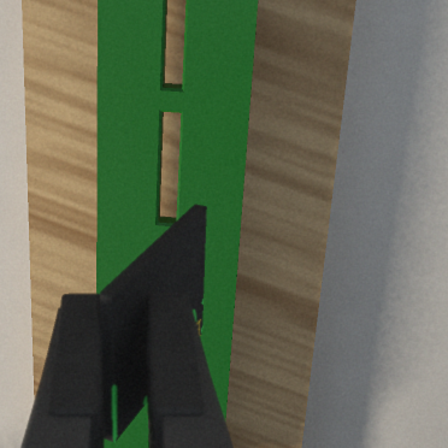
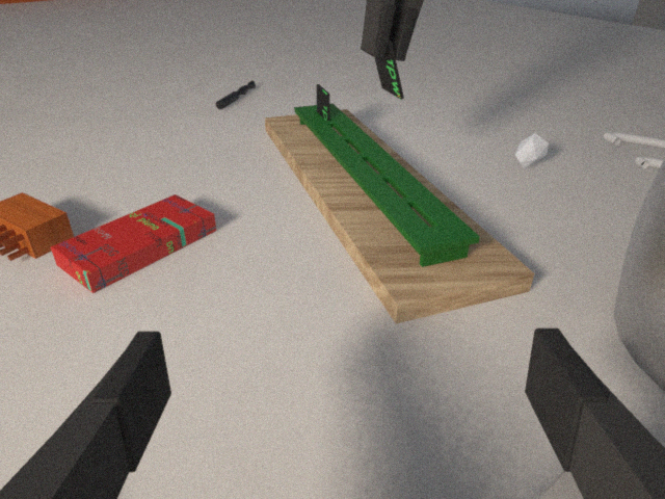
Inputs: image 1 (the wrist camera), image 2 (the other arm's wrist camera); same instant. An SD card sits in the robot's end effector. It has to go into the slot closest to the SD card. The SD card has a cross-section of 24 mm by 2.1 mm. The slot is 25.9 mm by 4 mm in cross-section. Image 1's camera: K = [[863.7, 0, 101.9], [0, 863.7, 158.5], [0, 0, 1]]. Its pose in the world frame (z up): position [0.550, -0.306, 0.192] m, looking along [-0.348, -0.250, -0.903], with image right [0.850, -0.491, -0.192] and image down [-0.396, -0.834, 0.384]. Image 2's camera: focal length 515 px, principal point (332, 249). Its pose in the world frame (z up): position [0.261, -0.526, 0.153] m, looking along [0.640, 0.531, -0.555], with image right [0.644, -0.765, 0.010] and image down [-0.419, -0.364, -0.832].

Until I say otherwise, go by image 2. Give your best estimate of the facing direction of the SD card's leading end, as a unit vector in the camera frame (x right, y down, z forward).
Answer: [0.29, 0.74, 0.61]
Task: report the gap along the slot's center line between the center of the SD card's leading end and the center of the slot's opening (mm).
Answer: 41.8 mm
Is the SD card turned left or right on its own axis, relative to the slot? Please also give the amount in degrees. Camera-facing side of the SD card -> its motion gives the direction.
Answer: right, 1 degree
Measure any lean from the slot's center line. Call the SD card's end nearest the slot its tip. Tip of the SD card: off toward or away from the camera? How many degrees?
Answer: Away, 7°
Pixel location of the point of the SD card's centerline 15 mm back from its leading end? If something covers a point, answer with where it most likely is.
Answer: (386, 67)
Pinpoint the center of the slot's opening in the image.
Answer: (372, 164)
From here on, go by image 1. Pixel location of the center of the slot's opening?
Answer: (168, 170)
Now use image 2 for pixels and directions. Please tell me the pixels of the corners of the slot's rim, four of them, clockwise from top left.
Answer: (361, 156), (367, 155), (384, 172), (378, 173)
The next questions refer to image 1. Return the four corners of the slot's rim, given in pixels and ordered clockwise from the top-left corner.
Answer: (161, 112), (180, 113), (175, 225), (157, 223)
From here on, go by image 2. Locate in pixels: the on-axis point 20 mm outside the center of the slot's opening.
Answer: (374, 132)
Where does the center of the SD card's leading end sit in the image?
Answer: (392, 93)
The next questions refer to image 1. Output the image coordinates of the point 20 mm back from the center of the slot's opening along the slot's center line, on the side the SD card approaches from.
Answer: (156, 211)
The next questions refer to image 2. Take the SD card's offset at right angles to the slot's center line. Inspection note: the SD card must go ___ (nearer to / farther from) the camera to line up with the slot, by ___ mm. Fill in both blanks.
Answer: Nearer to, 5.1 mm
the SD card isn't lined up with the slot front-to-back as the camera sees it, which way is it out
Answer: back, away from the camera
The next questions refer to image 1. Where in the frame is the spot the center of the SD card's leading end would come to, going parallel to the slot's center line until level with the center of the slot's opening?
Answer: (217, 170)
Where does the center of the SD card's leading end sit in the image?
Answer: (199, 269)
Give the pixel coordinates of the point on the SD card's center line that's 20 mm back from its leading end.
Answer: (145, 328)
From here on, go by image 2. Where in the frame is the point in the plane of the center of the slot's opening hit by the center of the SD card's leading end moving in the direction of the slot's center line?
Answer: (387, 161)
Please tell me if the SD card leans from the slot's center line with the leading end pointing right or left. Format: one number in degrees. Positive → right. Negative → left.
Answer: +17
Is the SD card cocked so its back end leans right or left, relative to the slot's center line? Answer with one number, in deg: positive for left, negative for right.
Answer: +17
